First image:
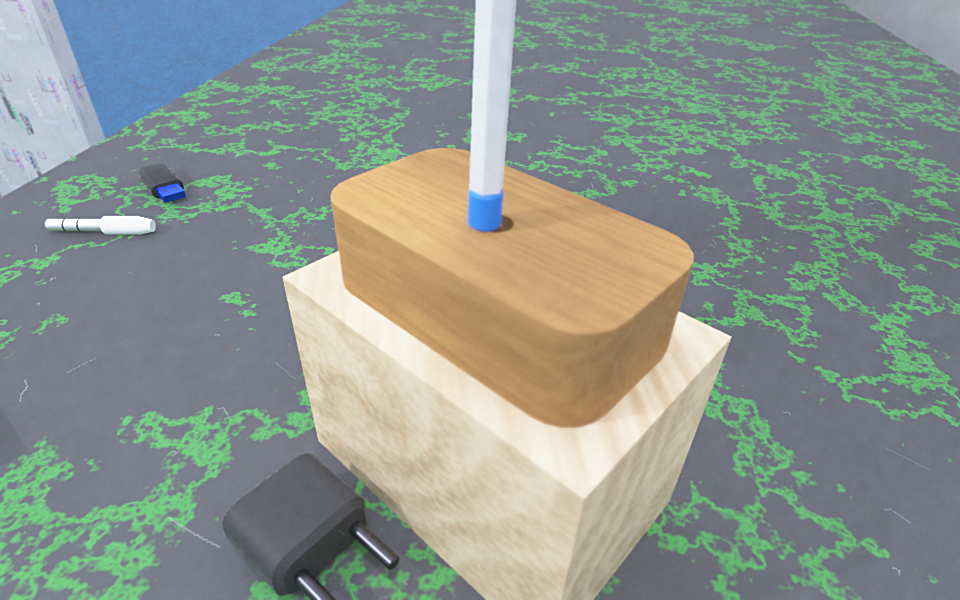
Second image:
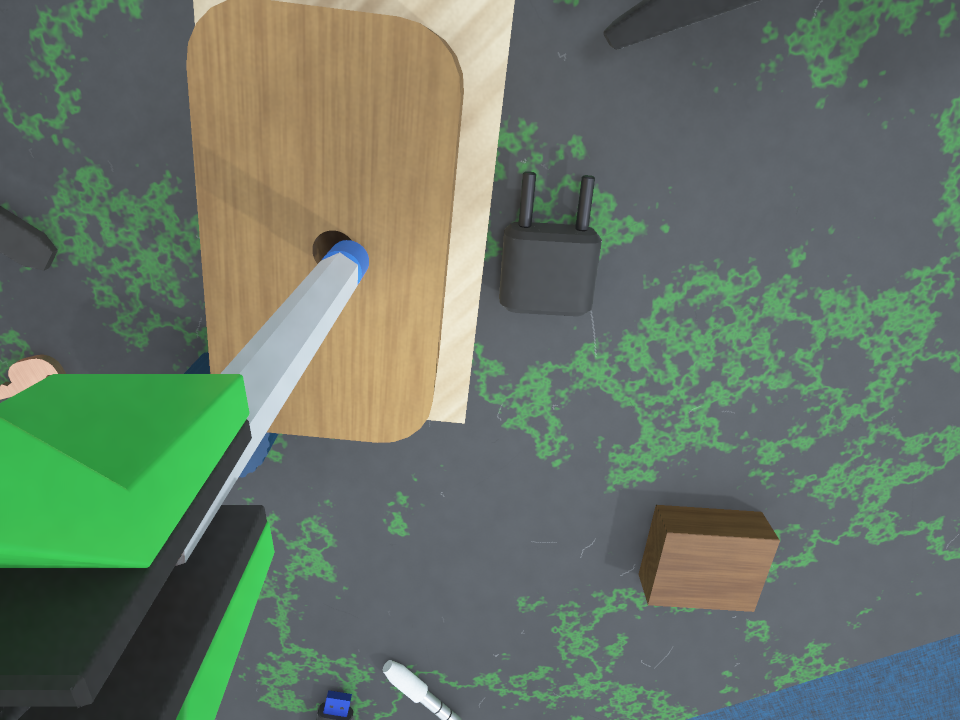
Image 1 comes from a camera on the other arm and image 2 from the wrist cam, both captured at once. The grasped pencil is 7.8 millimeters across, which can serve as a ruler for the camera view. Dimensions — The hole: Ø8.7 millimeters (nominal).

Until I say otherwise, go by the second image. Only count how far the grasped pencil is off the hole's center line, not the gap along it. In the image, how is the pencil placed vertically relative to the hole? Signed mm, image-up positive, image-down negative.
-1.2 mm
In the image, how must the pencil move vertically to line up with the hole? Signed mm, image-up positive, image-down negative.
+1.2 mm
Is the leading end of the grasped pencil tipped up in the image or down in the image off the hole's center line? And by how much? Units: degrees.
0 degrees
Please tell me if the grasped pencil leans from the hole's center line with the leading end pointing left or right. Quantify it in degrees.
1 degree right
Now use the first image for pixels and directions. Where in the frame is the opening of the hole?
[495, 223]
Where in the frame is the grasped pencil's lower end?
[484, 225]
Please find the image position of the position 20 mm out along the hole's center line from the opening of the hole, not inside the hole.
[499, 142]
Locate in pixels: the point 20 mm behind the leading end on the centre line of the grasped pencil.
[488, 143]
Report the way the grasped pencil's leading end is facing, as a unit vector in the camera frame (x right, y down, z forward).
[-0.04, 0.80, 0.60]
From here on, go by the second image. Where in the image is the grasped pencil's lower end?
[350, 258]
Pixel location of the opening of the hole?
[334, 252]
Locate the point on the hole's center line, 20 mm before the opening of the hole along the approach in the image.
[309, 284]
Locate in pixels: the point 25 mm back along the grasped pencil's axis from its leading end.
[318, 301]
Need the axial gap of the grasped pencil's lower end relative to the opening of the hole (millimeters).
0.2
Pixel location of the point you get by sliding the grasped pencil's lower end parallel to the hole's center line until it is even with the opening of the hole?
[350, 258]
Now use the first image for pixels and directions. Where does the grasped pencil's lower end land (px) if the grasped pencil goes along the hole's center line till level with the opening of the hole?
[484, 226]
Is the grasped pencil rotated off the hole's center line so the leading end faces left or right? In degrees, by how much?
1 degree left
